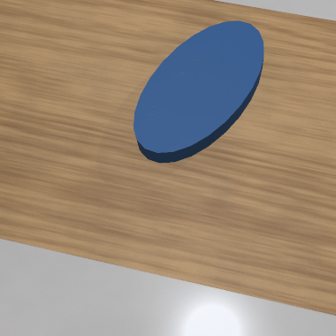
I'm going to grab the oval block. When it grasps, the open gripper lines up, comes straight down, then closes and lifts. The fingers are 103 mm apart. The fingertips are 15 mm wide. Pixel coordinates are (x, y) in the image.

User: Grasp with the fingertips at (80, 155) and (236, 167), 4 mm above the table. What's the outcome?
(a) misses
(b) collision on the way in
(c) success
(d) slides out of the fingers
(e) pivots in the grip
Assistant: d
